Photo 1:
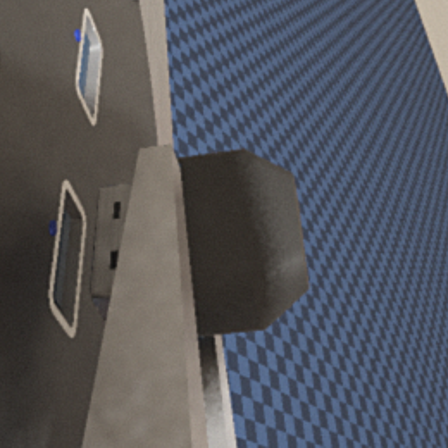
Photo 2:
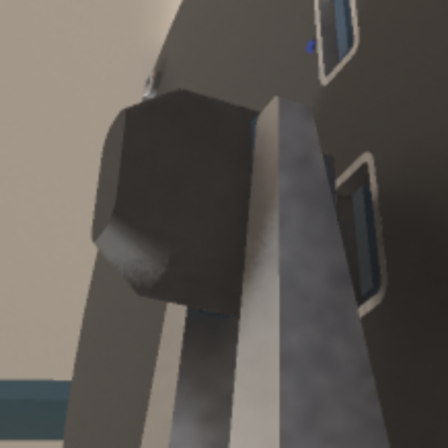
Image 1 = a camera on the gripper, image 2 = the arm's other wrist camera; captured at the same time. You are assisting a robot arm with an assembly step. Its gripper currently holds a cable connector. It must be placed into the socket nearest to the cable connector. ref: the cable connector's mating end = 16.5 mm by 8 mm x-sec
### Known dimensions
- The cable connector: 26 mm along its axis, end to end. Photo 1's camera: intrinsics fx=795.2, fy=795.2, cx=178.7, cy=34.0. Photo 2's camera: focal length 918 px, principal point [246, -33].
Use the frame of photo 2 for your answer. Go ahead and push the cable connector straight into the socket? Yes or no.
Yes. It's lined up and straight, so push it straight in.
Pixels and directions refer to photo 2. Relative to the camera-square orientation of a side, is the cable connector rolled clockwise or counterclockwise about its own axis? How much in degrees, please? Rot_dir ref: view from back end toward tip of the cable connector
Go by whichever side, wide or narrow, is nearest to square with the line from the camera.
34° counterclockwise
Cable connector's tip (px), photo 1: [102, 253]
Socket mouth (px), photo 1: [68, 256]
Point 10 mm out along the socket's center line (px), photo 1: [141, 247]
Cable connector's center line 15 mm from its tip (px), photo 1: [213, 239]
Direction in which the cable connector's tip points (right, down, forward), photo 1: [-0.98, 0.16, 0.15]
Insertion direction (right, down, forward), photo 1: [-0.98, 0.15, 0.15]
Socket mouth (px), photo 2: [356, 236]
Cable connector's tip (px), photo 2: [321, 228]
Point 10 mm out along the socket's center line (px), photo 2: [281, 217]
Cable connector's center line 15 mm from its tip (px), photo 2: [204, 198]
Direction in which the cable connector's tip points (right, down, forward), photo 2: [0.90, 0.32, 0.31]
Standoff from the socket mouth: 5 mm
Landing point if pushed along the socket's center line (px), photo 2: [356, 237]
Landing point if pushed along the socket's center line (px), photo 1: [68, 256]
